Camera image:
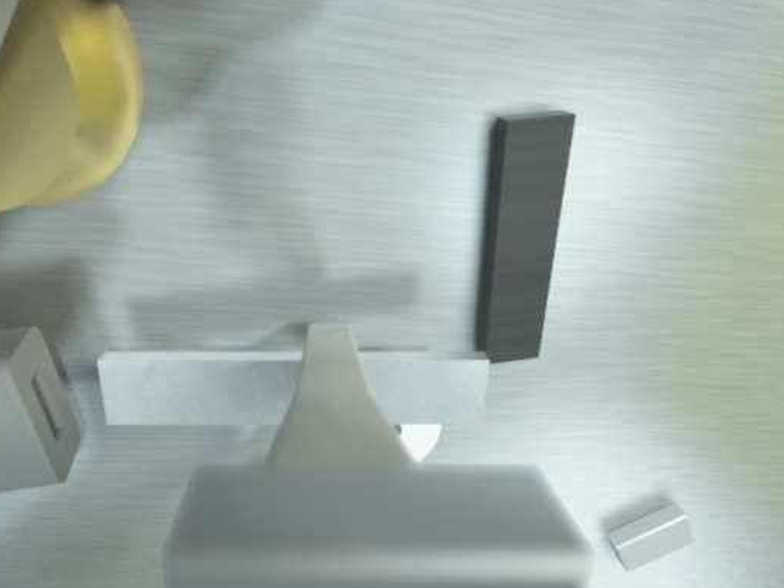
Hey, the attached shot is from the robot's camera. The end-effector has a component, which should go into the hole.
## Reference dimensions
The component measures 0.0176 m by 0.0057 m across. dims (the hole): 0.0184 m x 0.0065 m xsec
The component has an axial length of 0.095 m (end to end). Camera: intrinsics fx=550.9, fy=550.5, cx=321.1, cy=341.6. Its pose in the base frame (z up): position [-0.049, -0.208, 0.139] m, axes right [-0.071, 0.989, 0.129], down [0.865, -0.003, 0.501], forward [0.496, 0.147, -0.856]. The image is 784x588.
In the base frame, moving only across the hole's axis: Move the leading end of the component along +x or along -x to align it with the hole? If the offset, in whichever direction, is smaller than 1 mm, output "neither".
neither

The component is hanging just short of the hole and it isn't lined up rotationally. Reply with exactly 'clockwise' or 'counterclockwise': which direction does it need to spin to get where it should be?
counterclockwise

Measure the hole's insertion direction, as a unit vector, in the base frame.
[0.16, -0.99, 0.00]

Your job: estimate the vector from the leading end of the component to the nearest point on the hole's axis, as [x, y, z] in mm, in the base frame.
[-0.3, 0.0, 4.5]

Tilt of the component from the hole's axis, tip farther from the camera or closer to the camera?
Farther

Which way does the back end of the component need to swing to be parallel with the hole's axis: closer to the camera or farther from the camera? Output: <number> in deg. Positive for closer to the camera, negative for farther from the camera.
-4

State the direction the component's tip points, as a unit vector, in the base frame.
[0.07, -0.99, -0.13]

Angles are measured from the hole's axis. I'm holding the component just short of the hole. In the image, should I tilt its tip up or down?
Down

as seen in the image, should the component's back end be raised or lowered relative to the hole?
it should be raised.

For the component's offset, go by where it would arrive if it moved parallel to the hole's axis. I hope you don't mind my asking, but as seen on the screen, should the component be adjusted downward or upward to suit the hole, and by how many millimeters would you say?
Downward, 2.2 mm

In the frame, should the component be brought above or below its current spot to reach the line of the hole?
Below

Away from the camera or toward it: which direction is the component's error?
Away from the camera.

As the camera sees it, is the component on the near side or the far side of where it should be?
the far side

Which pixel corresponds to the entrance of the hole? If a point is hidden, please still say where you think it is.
(48, 405)

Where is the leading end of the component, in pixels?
(105, 388)

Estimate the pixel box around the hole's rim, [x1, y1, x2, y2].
[30, 366, 64, 443]

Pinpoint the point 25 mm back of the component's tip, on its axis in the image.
(204, 388)

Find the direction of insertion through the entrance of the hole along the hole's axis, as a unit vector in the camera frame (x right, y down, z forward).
[-0.99, 0.14, -0.07]

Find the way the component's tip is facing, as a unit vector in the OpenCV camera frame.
[-1.00, 0.00, 0.00]

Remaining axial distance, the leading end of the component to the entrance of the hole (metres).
0.0128 m

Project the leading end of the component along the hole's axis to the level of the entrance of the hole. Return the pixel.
(53, 395)
